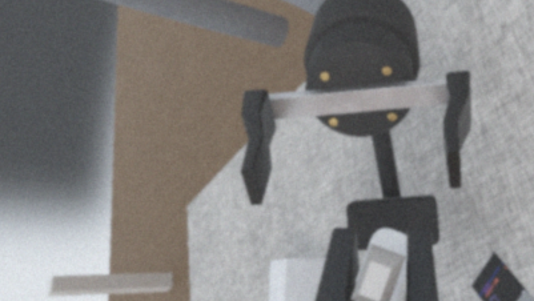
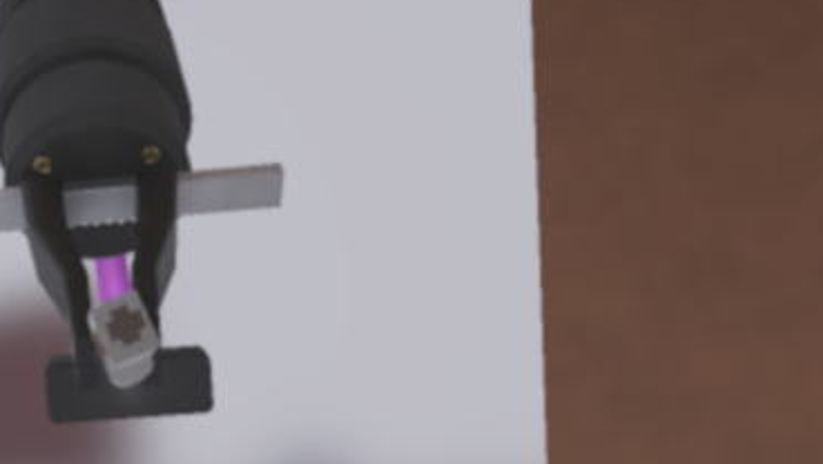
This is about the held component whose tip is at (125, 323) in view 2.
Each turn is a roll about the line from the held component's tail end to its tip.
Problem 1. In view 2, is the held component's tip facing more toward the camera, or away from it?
toward
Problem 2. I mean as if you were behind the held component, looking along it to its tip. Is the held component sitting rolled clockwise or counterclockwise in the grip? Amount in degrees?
19° clockwise
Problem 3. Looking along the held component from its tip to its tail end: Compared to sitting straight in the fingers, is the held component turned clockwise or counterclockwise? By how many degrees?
19° counterclockwise
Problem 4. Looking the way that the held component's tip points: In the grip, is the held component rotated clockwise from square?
yes
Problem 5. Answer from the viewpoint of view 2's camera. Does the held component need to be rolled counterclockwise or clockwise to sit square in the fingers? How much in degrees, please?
19° clockwise
